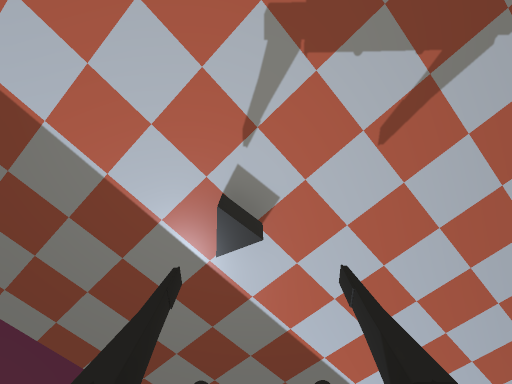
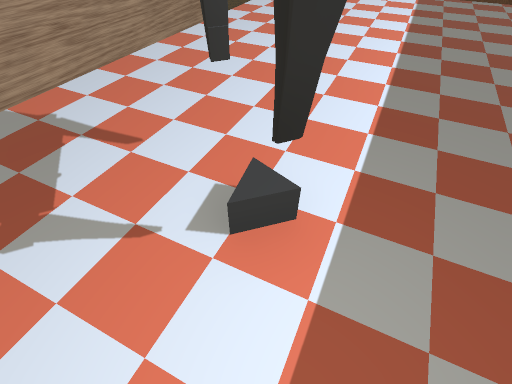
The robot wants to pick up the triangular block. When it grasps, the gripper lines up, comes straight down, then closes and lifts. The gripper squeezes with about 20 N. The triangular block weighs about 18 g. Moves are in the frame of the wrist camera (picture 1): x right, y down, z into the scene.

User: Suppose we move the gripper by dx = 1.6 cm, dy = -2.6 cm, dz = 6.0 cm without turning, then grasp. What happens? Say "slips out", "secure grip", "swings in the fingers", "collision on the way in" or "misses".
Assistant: collision on the way in

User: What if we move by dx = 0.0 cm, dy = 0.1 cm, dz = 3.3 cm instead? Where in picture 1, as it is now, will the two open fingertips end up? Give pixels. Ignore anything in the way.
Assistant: (195, 260) and (323, 258)
